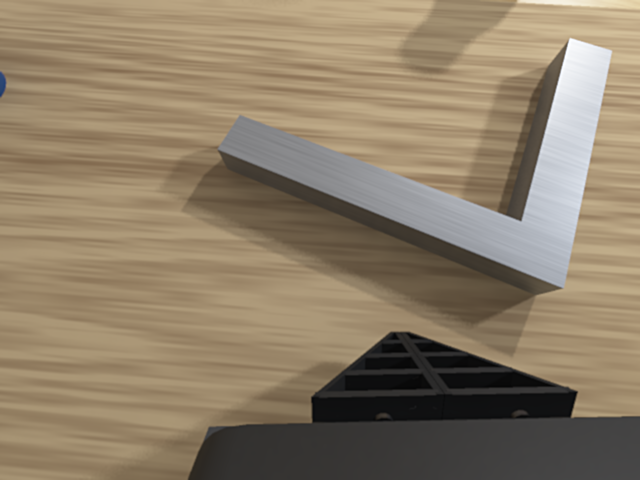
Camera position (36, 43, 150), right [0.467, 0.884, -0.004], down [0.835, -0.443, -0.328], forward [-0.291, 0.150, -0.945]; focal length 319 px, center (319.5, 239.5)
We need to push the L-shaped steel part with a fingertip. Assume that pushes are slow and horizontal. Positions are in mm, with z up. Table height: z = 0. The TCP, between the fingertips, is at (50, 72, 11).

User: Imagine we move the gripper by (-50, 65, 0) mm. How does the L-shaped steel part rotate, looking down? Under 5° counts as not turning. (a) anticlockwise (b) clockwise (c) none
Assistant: c
